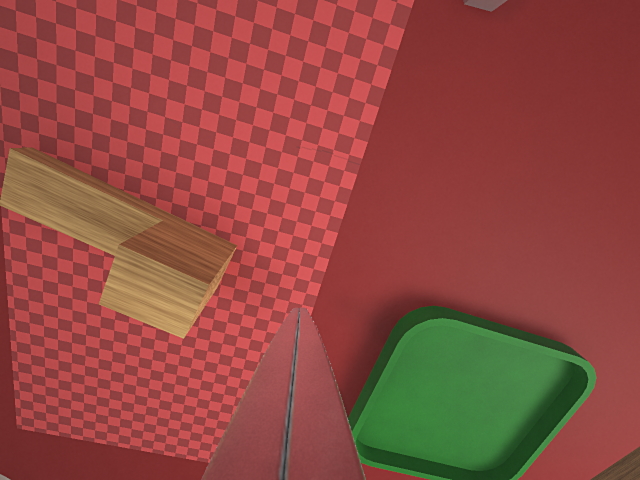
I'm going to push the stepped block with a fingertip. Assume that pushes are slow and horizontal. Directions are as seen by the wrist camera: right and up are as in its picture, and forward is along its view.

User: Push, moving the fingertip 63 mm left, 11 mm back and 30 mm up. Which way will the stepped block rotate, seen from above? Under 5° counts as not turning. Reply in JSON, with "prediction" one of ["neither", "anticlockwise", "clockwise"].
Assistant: {"prediction": "anticlockwise"}
